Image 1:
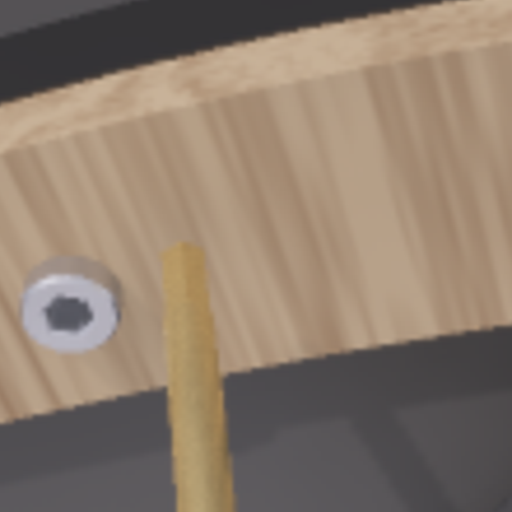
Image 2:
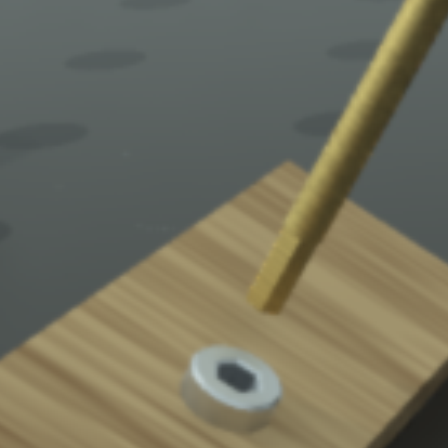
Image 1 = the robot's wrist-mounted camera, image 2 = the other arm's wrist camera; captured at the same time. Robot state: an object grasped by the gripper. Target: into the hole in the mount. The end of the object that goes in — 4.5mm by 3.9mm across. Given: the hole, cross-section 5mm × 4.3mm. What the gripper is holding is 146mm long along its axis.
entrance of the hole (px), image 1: (68, 317)
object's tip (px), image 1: (182, 258)
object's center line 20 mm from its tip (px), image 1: (195, 392)
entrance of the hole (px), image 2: (238, 375)
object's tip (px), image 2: (262, 304)
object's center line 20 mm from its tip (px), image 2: (345, 156)
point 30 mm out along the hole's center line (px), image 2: (355, 149)
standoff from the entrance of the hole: 0.4 mm
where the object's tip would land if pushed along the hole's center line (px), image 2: (261, 307)
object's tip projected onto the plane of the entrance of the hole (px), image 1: (183, 256)

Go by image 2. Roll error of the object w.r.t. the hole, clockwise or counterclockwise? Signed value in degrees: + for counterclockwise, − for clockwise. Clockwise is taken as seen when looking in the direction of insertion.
-14.9

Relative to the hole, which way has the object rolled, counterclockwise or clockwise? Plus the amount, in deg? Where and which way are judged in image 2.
14.9° clockwise

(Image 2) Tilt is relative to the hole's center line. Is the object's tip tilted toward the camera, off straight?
Yes.

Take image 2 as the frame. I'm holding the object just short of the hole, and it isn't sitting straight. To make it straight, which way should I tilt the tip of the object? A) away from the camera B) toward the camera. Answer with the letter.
A

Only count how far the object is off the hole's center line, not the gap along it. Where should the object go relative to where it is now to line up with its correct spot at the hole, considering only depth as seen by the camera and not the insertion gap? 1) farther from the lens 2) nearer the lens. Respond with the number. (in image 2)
2

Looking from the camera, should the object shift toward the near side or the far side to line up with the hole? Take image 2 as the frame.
Near side
